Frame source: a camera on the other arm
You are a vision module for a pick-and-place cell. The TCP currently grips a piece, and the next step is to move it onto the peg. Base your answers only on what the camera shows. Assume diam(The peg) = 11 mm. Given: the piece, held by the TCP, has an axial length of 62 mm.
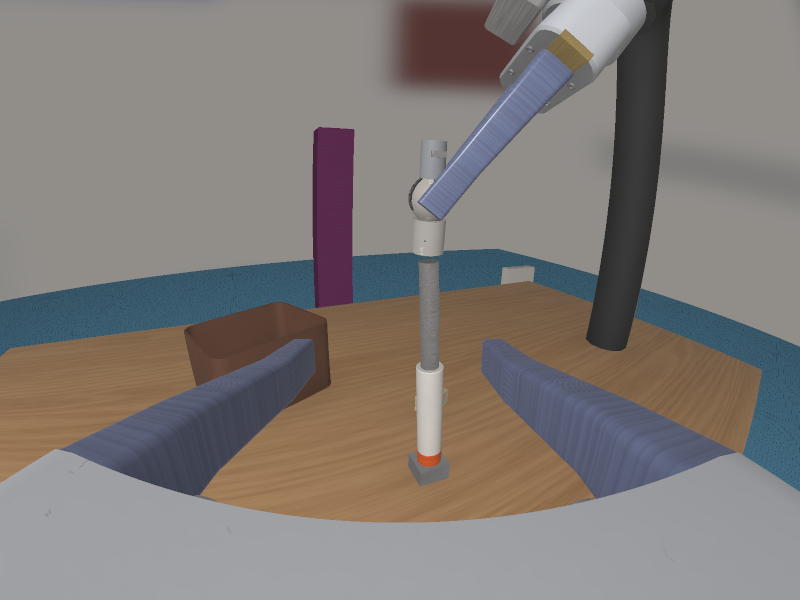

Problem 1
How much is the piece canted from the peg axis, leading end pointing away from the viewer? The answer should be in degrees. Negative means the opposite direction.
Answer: 5
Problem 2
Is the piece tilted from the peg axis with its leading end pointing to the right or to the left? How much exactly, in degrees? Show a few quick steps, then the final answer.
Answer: Leading end at [427, 251]
50 mm back along its center line: [433, 162]
If it were straight, that would be at [424, 162]
The difference has a component of 8.3 px to the right
At about 1.88 px/mm, that's 8.3 / 1.88 = 4.4 mm
Its back end leans asin(4.4 / 50) = 5° that way, so its leading end points to the left
Final answer: Left, 5°
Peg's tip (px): [428, 261]
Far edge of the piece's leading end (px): [427, 247]
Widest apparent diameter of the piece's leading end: 32 px
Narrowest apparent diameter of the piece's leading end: 9 px
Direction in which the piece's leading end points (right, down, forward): [-0.04, 0.91, 0.42]
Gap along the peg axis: 3.5 mm
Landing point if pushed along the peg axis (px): [427, 258]
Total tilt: 7°
